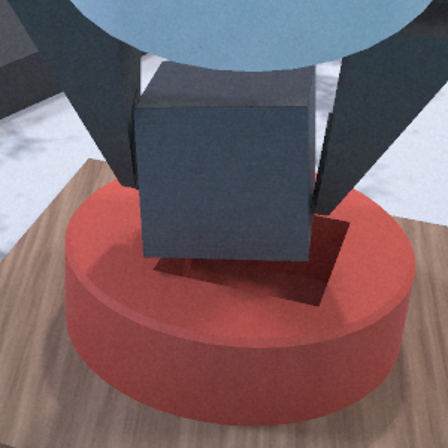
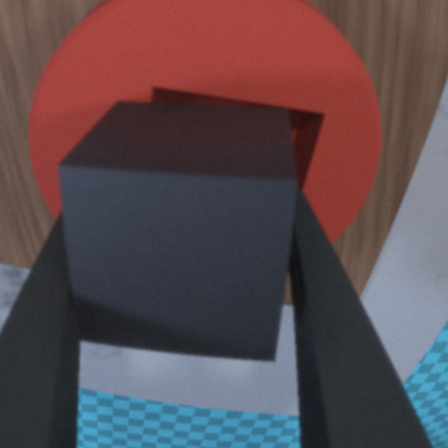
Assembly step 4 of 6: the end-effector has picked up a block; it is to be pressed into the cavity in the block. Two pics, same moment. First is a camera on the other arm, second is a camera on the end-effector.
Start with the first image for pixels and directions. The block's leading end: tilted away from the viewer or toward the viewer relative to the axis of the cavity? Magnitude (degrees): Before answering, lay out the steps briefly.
If it were straight, the block would be seen about 59° from end-on
It's seen about 66° from end-on
Its back end leans 66 - 59 = 7° away from the viewer, so its leading end points toward the viewer
Answer: toward, 7°
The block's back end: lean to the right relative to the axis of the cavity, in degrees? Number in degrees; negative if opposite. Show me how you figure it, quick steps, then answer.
Leading end at (233, 226)
30 mm back along its center line: (230, 123)
If it were straight, that would be at (241, 129)
The difference has a component of 12.1 px to the left
At about 3.79 px/mm, that's 12.1 / 3.79 = 3.2 mm
Its back end leans asin(3.2 / 30) = 6° that way, so its leading end points to the right
Answer: -6
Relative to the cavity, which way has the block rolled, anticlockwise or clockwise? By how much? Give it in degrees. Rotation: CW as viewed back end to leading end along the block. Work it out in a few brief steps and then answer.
Across its leading end, its midline runs from (157, 224) to (311, 227)
Matched to the cavity, that would run from (160, 220) to (310, 232)
So it's rolled about 9° anticlockwise
Answer: anticlockwise, 9°
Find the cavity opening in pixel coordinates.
(255, 245)
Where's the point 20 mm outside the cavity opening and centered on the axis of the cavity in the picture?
(261, 182)
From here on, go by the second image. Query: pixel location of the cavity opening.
(224, 175)
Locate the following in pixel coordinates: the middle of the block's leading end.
(200, 182)
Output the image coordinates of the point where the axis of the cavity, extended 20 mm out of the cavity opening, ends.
(227, 218)
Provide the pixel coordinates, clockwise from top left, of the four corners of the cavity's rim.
(152, 86), (325, 113), (284, 248), (133, 228)
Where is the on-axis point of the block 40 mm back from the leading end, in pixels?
(175, 269)
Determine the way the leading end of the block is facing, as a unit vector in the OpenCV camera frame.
[0.14, -0.32, 0.94]
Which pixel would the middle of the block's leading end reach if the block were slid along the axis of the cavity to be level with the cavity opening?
(200, 173)
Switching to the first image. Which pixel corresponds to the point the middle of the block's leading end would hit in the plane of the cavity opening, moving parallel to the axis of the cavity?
(231, 241)
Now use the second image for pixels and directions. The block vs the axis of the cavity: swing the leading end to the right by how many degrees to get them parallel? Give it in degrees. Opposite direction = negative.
-6
